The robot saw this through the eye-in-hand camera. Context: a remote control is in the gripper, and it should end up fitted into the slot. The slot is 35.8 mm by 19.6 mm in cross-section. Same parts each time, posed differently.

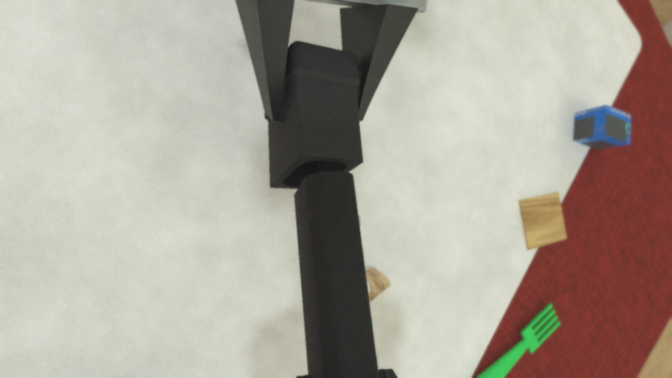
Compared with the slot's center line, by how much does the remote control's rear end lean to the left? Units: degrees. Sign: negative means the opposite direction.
-2
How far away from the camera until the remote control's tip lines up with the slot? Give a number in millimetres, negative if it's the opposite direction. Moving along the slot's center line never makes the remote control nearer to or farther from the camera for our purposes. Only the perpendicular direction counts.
+4.0
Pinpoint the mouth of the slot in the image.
[313, 175]

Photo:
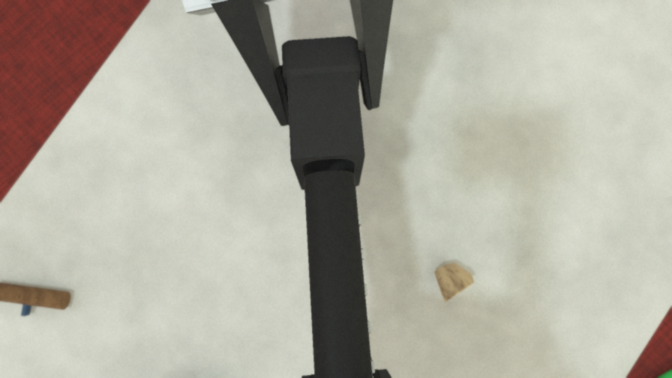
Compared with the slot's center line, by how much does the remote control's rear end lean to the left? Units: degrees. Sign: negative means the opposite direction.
0
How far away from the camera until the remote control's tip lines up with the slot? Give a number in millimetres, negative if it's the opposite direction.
0.0
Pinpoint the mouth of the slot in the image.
[329, 174]

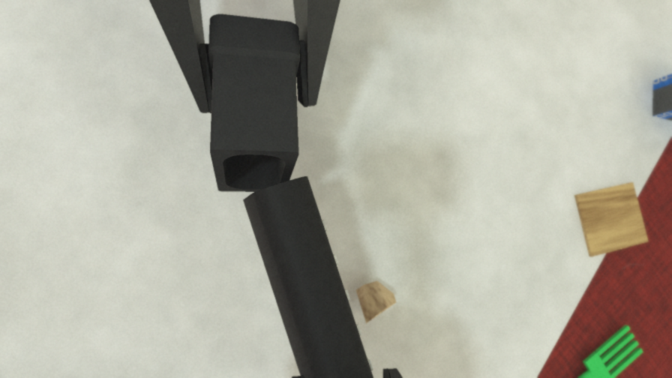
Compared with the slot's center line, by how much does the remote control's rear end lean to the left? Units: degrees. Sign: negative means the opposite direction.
-17
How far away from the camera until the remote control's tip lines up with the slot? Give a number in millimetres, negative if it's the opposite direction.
-0.4
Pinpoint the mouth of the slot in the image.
[253, 174]

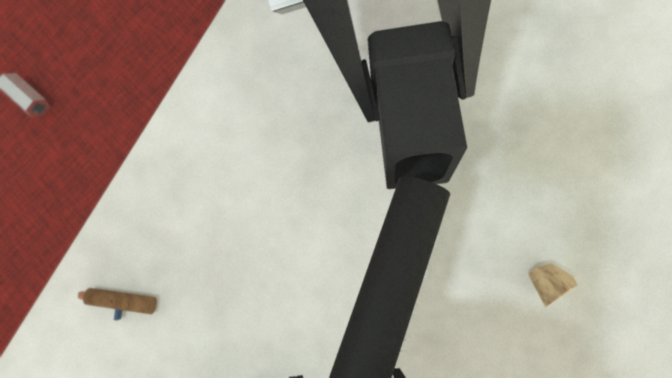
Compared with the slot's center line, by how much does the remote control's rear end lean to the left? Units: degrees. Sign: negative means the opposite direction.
+25
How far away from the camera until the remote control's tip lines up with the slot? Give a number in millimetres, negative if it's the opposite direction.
-5.9
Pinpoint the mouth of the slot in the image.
[421, 171]

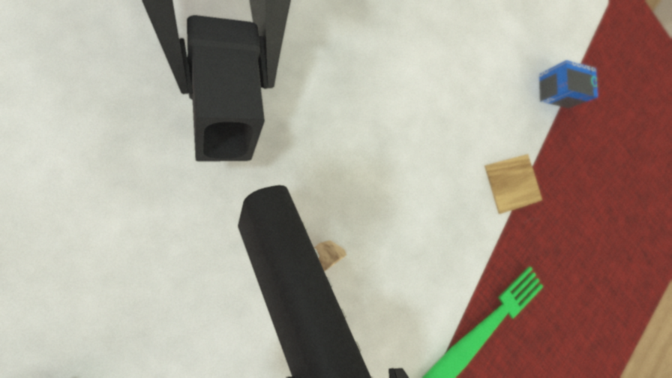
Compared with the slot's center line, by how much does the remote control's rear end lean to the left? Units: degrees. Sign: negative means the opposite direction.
-14
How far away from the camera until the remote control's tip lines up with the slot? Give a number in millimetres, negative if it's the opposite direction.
-1.8
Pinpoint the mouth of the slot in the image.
[227, 142]

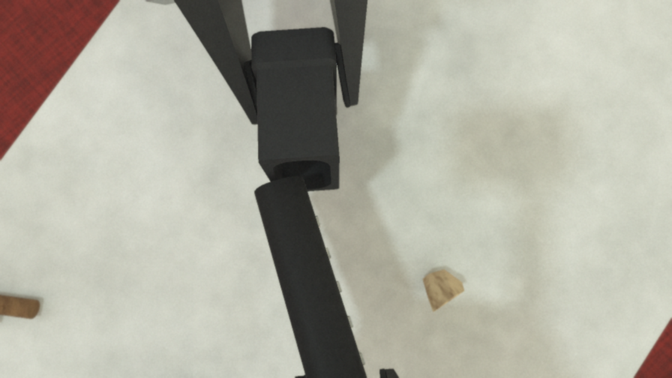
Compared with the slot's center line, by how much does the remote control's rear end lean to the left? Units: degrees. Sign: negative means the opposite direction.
-14
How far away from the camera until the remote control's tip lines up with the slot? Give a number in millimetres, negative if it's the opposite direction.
-12.0
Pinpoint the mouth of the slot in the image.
[304, 176]

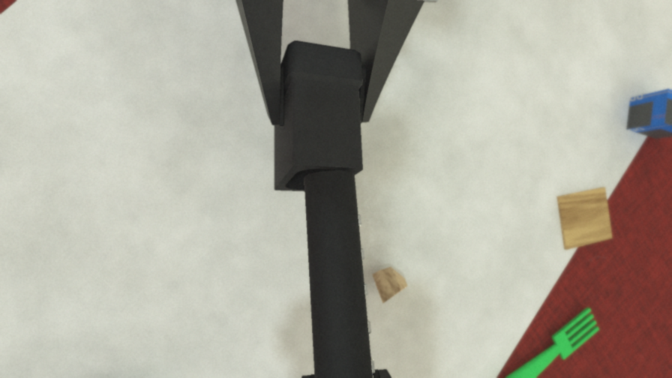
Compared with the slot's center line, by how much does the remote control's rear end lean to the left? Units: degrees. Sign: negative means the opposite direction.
-2
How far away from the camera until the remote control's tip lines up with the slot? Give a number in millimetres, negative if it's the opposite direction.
+1.9
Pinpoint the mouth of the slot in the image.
[314, 180]

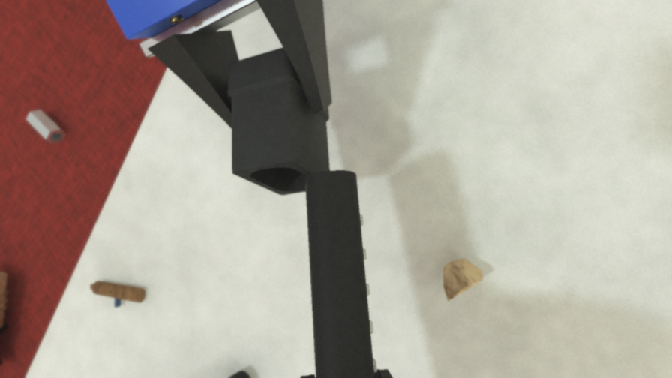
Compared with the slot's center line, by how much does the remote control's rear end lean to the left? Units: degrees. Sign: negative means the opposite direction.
0
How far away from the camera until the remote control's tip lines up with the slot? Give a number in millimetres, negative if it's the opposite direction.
+9.2
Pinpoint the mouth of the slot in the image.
[286, 180]
